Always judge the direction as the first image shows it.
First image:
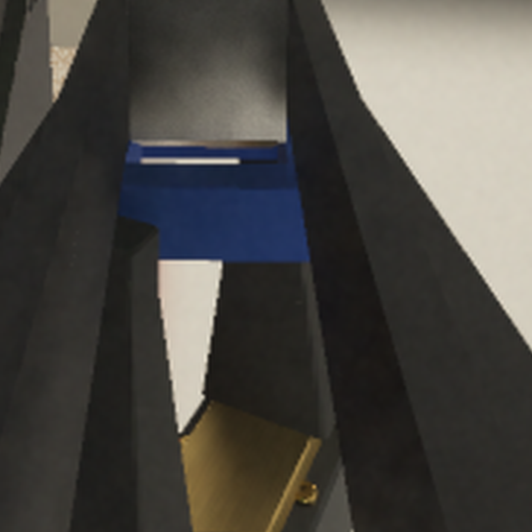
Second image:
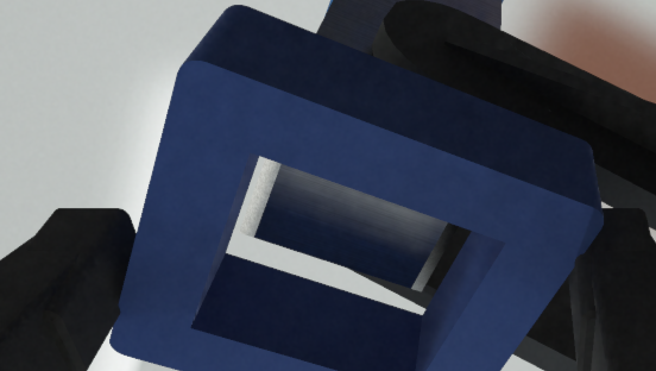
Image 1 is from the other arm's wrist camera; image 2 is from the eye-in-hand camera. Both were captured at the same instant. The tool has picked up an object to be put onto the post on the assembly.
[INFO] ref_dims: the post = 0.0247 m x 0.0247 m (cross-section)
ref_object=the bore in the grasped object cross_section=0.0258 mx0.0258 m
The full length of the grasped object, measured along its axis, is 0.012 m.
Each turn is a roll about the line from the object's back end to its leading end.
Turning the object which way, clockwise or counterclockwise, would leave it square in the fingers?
Clockwise
